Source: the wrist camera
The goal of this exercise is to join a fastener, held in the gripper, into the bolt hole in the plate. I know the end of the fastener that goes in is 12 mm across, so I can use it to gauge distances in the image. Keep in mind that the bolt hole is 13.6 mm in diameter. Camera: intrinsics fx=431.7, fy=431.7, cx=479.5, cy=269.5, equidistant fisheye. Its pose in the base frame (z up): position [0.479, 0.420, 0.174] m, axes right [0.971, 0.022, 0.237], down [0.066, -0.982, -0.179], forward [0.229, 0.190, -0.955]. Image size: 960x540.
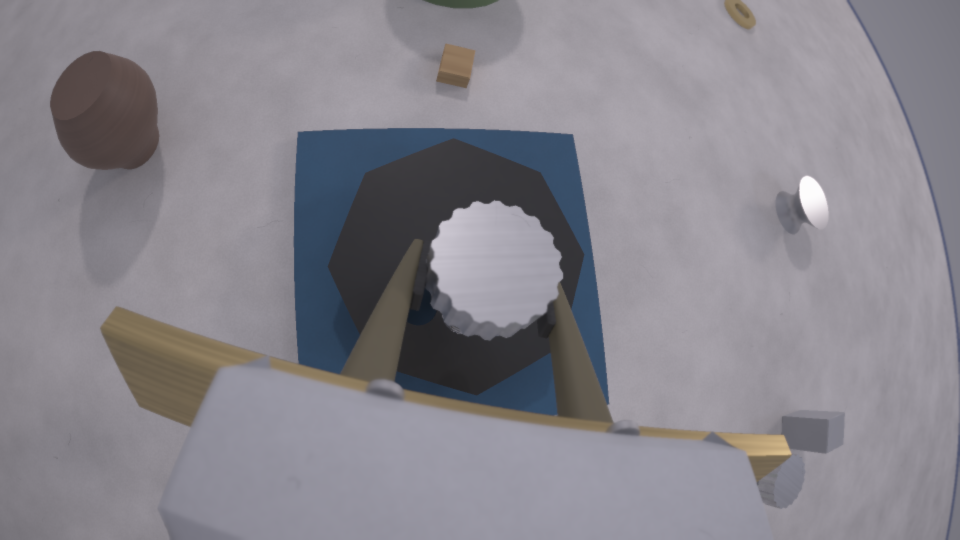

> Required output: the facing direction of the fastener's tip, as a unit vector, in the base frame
[0.00, -0.21, -0.98]
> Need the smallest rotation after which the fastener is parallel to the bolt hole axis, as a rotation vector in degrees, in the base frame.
[12, 0, 0]
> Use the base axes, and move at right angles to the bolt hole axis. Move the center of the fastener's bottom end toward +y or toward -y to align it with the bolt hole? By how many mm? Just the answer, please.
+y, 5 mm
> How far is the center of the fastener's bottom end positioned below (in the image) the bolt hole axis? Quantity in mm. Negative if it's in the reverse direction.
5
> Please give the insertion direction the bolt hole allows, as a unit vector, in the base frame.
[0.00, 0.00, -1.00]
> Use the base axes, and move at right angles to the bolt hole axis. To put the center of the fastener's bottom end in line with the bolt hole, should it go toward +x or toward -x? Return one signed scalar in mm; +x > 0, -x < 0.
-11
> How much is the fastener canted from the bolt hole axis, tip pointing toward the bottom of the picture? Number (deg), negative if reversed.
12
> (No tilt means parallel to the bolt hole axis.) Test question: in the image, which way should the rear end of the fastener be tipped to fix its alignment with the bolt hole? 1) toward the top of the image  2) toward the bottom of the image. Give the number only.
2
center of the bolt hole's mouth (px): (418, 305)
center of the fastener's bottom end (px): (461, 315)
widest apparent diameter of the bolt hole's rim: 39 px
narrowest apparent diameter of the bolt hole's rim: 38 px
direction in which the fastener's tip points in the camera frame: [-0.23, 0.38, 0.90]
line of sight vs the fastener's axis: 20 degrees
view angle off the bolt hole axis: 8 degrees
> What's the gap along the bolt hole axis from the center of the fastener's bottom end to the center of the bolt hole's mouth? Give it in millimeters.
Can't tell exactly from nearly end-on: roughly 16 to 31 mm. A look from the side would settle it.
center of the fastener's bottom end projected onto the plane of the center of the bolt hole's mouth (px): (448, 320)
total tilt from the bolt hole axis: 12 degrees
